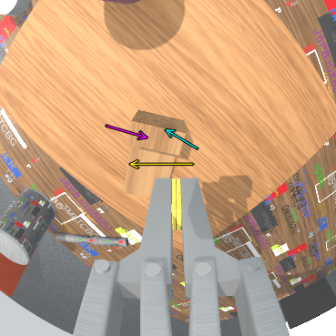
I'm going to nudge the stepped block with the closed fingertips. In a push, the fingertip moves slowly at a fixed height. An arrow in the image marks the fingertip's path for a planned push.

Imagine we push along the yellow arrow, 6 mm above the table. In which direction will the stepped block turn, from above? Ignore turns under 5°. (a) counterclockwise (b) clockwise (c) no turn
b
